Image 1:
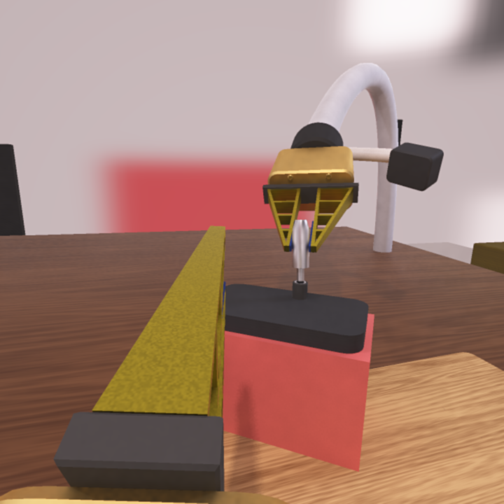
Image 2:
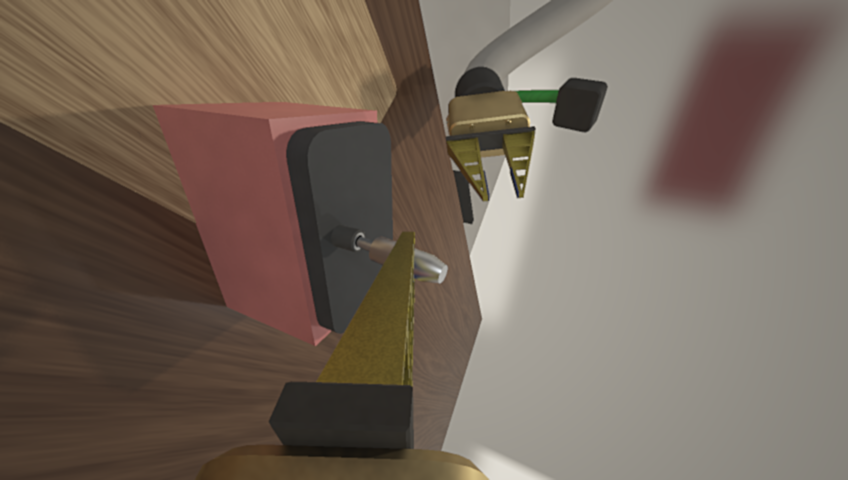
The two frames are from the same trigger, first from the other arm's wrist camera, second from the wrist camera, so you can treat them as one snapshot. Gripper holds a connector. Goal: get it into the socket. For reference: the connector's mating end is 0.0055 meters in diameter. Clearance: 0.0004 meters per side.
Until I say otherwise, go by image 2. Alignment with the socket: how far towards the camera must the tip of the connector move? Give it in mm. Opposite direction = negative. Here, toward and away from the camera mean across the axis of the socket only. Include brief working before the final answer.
Image 2: leading end at (359, 241), socket at (359, 241)
Image 1: leading end at (300, 281), socket at (300, 281)
Let g be the gap along the axis, d the offset away from image 2's camera, and s the offset downward in image 2
s ≈ 0.2 mm
In image 2 it looks 0.1 mm out along the axis: 0.83 g + 0.56 d = 0.1
In image 1 it looks 0.4 mm out along the axis: 0.95 g - 0.21 d + 0.22 s = 0.4
Solving: g = 0.3 mm, d = -0.3 mm
=> -0.3

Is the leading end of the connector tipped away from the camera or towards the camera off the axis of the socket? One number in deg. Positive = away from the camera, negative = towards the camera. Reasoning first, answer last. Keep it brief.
Leading end at (359, 241)
30 mm back along its center line: (412, 262)
If it were straight, that would be at (414, 257)
The difference has a component of 0.9 px towards the camera
At about 0.87 px/mm, that's 0.9 / 0.87 = 1.0 mm
Its back end leans asin(1.0 / 30) = 2° that way, so its leading end points away from the camera
=> 2

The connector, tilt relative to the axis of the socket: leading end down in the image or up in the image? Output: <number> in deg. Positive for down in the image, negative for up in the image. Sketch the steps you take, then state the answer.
Leading end at (359, 241)
30 mm back along its center line: (412, 262)
If it were straight, that would be at (414, 257)
The difference has a component of 5.8 px down in the image
At about 2.25 px/mm, that's 5.8 / 2.25 = 2.6 mm
Its back end leans asin(2.6 / 30) = 5° that way, so its leading end points up in the image
=> -5
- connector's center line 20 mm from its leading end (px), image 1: (300, 254)
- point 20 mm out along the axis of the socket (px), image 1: (301, 255)
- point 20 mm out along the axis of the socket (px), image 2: (395, 251)
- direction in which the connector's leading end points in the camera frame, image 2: [-0.88, -0.31, 0.37]
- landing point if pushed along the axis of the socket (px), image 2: (358, 241)
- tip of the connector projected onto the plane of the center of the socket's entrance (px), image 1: (300, 281)

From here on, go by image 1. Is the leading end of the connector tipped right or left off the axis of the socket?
right

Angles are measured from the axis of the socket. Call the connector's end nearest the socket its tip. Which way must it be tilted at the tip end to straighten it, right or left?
left
